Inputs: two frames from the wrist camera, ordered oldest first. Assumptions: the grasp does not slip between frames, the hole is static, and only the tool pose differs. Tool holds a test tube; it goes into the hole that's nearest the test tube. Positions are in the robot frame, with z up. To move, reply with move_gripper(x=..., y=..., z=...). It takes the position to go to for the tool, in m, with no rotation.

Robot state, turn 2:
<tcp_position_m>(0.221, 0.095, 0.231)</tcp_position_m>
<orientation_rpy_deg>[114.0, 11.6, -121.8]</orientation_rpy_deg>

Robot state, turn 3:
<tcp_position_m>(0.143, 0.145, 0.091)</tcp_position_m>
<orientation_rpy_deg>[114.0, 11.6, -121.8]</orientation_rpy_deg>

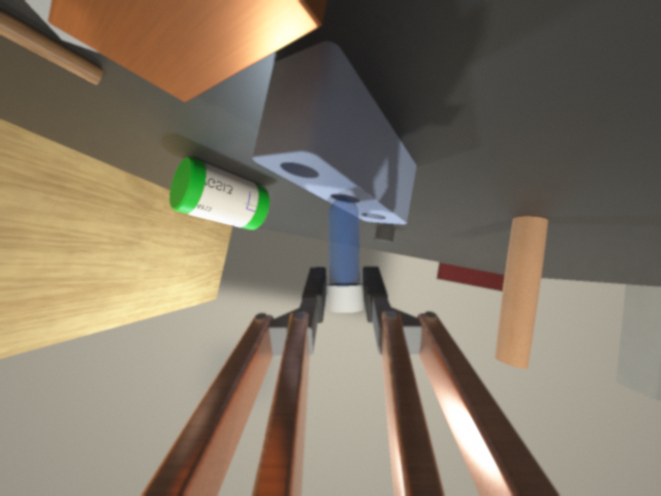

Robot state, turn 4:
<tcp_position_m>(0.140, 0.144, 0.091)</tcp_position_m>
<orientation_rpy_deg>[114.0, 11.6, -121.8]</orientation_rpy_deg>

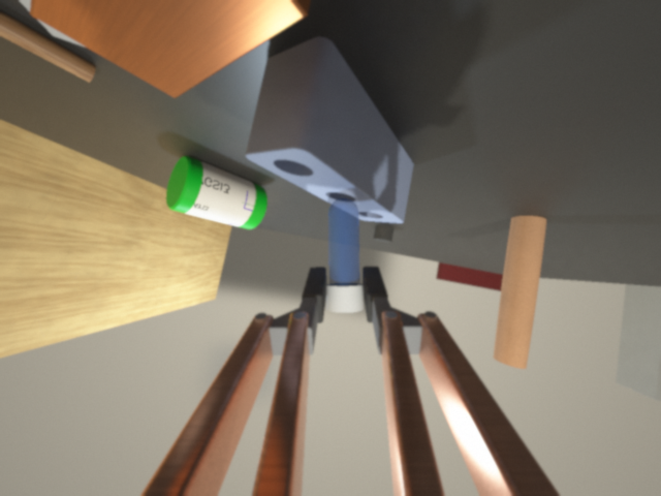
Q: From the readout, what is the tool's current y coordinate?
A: 0.144
